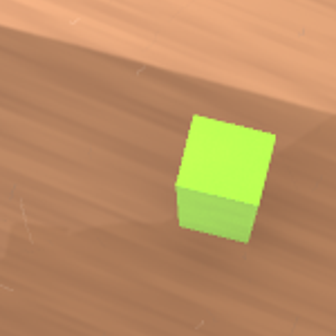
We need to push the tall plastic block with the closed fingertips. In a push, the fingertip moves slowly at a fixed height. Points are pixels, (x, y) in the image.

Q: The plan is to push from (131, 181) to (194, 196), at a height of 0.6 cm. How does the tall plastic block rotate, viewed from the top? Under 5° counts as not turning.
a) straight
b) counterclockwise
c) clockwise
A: a
